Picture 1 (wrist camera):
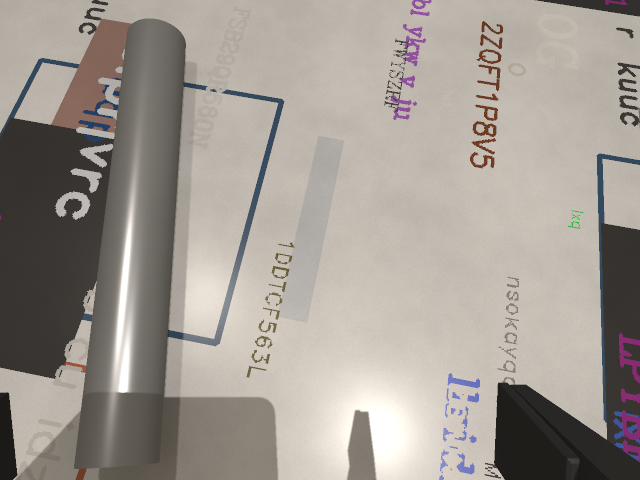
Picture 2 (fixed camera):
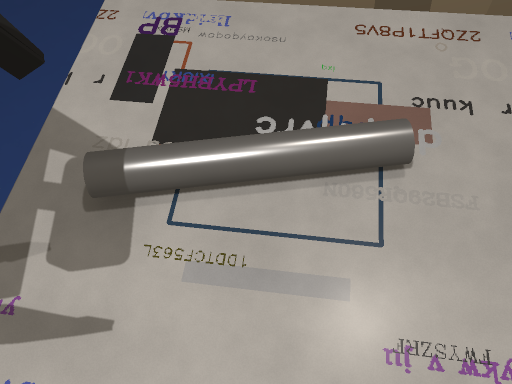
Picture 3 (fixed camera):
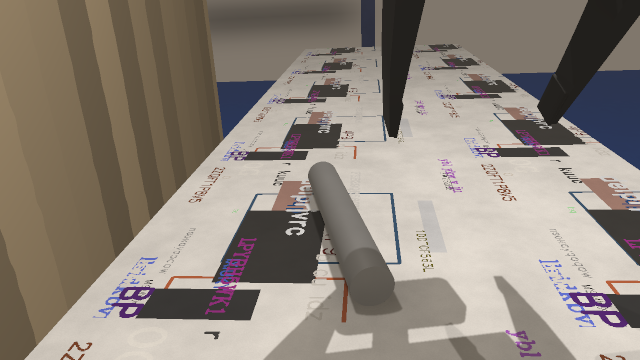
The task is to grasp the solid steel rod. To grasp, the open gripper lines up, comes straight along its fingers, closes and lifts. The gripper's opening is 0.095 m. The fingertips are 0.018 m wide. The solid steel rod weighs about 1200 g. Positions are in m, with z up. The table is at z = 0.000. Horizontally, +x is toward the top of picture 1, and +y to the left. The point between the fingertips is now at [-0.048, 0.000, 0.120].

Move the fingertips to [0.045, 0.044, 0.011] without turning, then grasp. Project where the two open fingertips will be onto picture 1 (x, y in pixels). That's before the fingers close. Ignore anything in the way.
[95, 222] and [296, 220]

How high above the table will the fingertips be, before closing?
0.011 m

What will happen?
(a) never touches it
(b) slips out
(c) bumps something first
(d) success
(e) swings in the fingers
d
